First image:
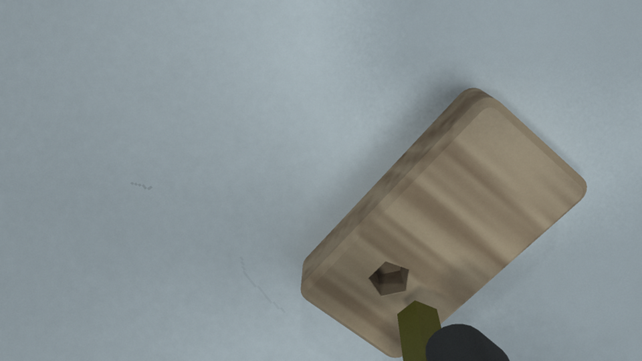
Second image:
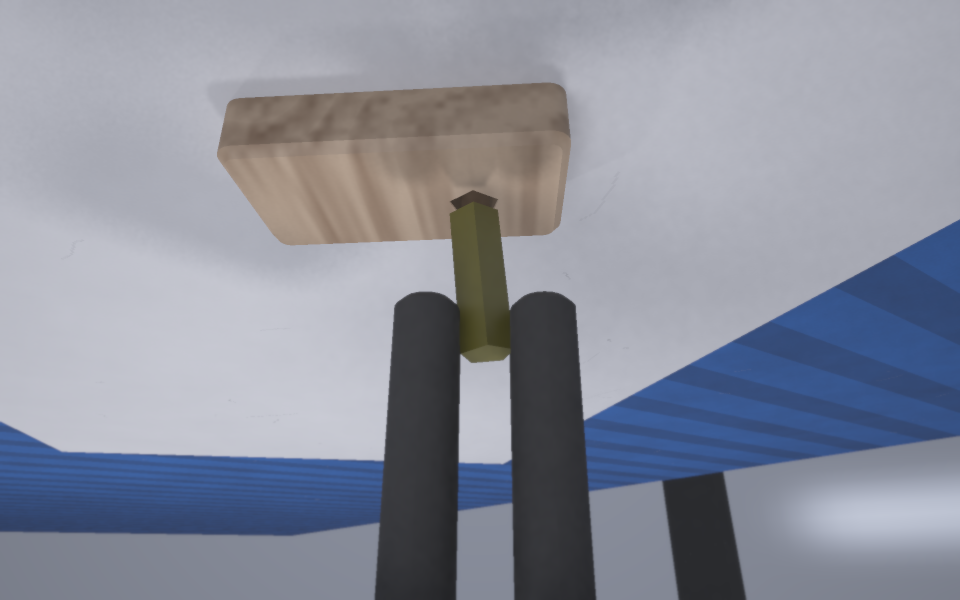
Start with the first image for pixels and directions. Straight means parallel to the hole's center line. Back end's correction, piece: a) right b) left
a
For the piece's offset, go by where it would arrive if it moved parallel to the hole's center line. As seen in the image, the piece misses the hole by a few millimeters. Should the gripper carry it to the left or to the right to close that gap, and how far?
To the left, 4 mm
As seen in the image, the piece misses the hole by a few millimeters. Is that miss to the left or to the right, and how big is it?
To the right, 4 mm
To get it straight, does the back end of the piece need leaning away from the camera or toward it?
Toward the camera
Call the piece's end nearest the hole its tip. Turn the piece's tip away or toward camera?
away
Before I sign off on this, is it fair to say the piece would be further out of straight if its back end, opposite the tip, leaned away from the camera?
Yes
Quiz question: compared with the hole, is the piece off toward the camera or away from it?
Away from it
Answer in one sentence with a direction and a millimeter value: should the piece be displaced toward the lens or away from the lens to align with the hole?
It should be displaced 7 mm toward the lens.
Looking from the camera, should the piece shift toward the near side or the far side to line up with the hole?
Near side
